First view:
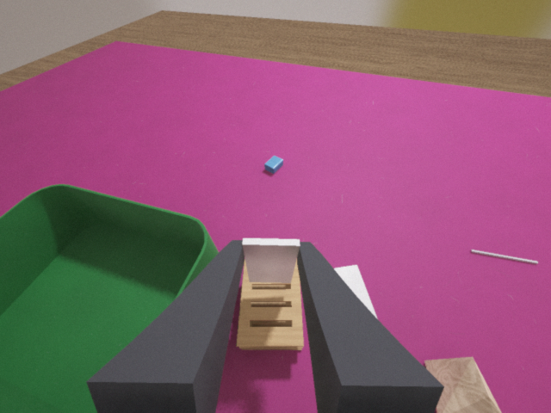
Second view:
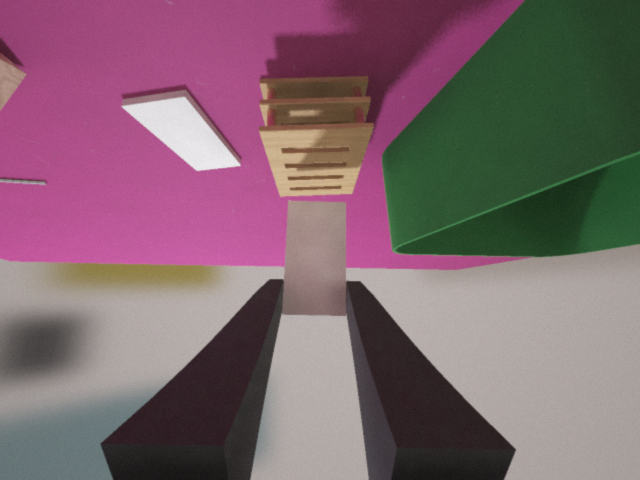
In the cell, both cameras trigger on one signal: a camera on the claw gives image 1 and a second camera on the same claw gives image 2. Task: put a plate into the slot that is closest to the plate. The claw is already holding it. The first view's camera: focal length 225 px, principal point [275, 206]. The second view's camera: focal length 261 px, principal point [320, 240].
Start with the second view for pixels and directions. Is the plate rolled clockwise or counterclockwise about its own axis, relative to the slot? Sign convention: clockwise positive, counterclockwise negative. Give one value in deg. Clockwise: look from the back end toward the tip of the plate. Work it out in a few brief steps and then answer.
Across its tip, its midline runs from [288, 201] to [345, 203]
Matched to the slot, that would run from [288, 202] to [345, 203]
So it's rolled about 0°
Answer: 0
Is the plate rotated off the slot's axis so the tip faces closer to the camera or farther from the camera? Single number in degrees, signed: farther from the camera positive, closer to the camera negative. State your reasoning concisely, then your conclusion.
If it were straight, the plate would be seen about 68° from end-on
It's seen about 68° from end-on
Its back end leans 68 - 68 = 0°
Answer: 0
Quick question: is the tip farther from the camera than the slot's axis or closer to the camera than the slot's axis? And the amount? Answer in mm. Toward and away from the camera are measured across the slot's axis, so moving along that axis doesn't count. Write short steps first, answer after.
The second view: tip at [317, 202], slot at [315, 177]
The first view: tip at [270, 280], slot at [271, 286]
Let g be the gap along the axis, d the offset away from the second view's camera, and s the offset to the right in the second view
s ≈ 0.0 mm
In the second view it looks 16.2 mm out along the axis: 0.88 g + 0.47 d = 16.2
In the first view it looks 5.6 mm out along the axis: 0.31 g + 0.94 d + 0.15 s = 5.6
Solving: g = 18.5 mm, d = -0.1 mm
Answer: Closer, 0.1 mm
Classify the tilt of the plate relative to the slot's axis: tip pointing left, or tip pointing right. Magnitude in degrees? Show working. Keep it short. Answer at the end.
Tip at [317, 202]
50 mm back along its center line: [315, 278]
If it were straight, that would be at [320, 278]
The difference has a component of 5.5 px left
At about 1.63 px/mm, that's 5.5 / 1.63 = 3.4 mm
Its back end leans asin(3.4 / 50) = 4° that way, so its tip points right
Answer: Right, 4 deg
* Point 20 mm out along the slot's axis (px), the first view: [270, 279]
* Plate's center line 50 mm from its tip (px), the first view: [270, 256]
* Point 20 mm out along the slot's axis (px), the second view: [317, 205]
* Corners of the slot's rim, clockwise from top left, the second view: [287, 176], [344, 174], [343, 178], [288, 180]
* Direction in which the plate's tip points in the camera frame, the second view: [0.02, -0.97, 0.24]
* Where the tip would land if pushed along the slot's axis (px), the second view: [315, 177]
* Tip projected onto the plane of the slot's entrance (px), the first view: [271, 286]
